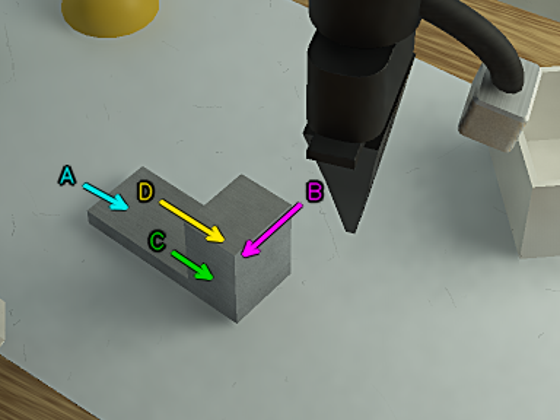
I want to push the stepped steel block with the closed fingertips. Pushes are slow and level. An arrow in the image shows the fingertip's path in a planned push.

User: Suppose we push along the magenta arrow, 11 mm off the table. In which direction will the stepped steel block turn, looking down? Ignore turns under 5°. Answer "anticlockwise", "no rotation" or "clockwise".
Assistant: clockwise
